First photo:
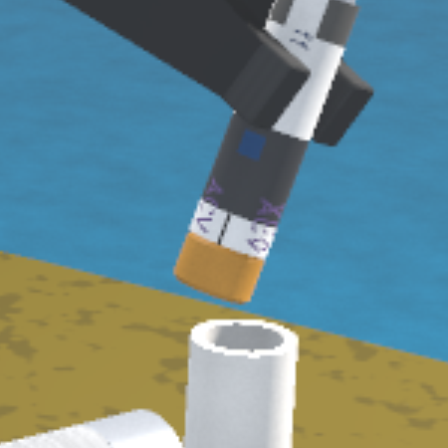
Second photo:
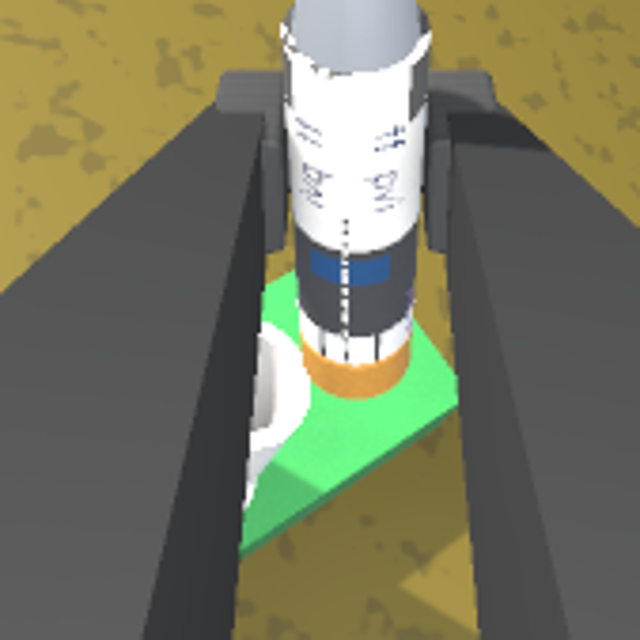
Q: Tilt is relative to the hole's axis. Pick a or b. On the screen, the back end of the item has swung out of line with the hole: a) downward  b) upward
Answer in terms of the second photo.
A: b
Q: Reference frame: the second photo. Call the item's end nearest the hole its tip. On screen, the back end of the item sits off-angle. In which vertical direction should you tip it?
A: Down
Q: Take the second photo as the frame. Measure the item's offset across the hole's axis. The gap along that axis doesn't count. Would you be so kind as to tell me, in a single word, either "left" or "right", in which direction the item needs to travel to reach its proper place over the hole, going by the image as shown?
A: left
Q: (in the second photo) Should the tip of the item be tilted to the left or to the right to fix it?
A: The tip should be tilted to the left.
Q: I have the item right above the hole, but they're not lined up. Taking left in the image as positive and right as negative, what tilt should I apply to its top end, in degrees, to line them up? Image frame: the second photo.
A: -19°
